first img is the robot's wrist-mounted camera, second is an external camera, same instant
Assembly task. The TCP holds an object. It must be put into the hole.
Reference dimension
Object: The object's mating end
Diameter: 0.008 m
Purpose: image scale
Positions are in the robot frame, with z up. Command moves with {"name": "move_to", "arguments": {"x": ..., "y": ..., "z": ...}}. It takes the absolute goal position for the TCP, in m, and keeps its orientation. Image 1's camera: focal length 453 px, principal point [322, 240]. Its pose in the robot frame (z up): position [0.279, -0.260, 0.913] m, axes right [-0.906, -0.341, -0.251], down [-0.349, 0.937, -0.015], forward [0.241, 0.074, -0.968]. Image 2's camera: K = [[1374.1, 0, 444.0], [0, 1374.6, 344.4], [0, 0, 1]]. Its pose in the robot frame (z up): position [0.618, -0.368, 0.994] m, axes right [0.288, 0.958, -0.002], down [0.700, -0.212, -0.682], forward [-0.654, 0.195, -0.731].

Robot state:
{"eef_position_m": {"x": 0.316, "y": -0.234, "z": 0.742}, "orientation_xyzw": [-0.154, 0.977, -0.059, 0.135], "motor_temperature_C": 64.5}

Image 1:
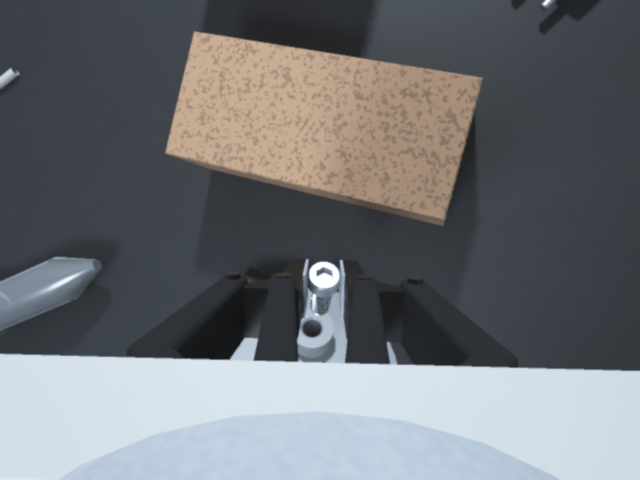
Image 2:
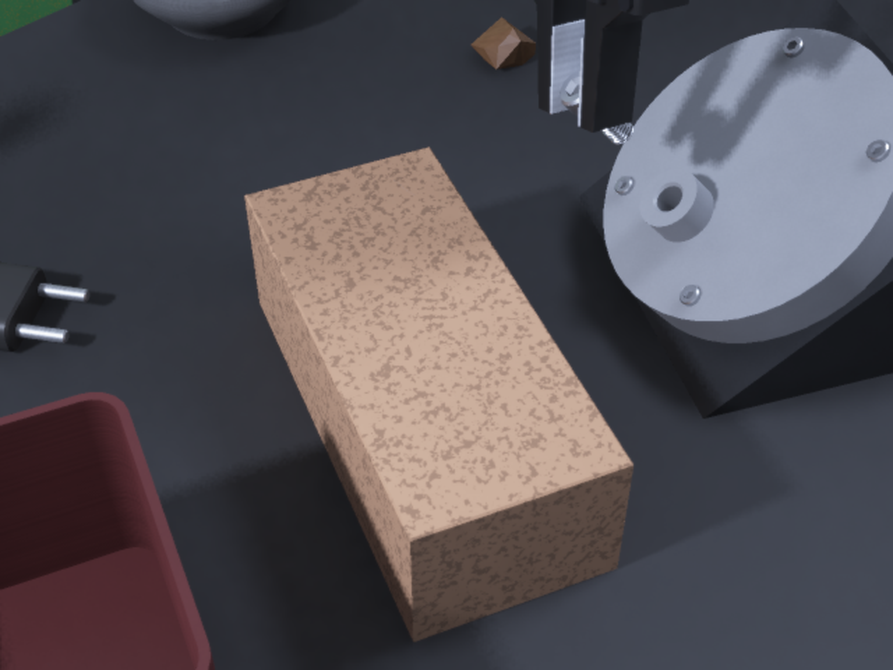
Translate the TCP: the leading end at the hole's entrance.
{"name": "move_to", "arguments": {"x": 0.321, "y": -0.218, "z": 0.717}}
